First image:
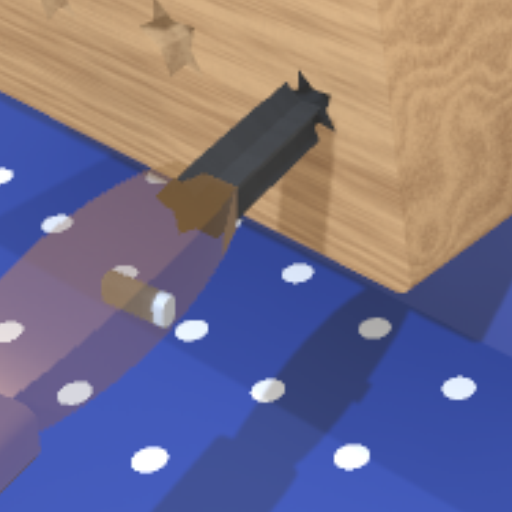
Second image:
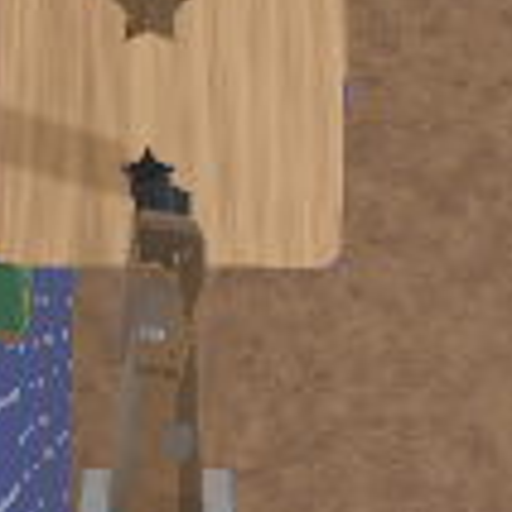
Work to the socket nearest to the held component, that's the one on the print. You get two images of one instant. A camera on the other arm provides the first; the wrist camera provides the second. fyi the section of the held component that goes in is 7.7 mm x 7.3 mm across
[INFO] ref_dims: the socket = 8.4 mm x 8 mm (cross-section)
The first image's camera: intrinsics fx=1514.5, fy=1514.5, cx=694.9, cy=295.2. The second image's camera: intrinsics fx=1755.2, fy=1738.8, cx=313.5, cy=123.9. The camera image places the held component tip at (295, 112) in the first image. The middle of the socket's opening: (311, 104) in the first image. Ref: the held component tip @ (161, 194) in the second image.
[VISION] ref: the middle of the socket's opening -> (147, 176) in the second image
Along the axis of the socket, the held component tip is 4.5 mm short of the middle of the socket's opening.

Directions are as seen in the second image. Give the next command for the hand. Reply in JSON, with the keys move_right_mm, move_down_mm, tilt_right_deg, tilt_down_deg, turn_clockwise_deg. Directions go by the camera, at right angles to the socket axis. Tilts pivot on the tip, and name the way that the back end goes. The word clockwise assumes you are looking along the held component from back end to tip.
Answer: {"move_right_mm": -1.9, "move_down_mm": -2.4, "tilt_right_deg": 0, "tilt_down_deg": -15, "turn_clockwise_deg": -11}
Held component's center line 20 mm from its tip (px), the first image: (192, 207)
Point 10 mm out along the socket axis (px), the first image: (246, 142)
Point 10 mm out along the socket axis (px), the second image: (146, 180)
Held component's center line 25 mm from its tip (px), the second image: (160, 258)
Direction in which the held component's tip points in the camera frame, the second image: [-0.08, -0.29, 0.96]
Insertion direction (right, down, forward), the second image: [-0.08, -0.03, 1.00]
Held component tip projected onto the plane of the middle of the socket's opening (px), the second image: (161, 192)
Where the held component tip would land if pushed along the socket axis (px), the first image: (324, 96)

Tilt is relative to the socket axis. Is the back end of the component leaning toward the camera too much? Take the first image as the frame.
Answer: Yes
